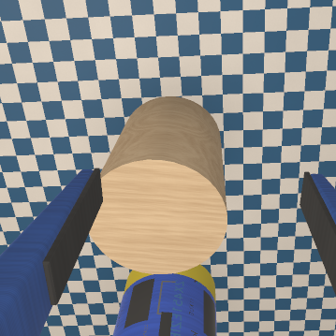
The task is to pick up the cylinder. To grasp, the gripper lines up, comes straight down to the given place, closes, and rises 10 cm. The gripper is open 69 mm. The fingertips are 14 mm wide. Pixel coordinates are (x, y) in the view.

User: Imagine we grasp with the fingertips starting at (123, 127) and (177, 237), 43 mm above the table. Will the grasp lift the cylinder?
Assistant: Yes
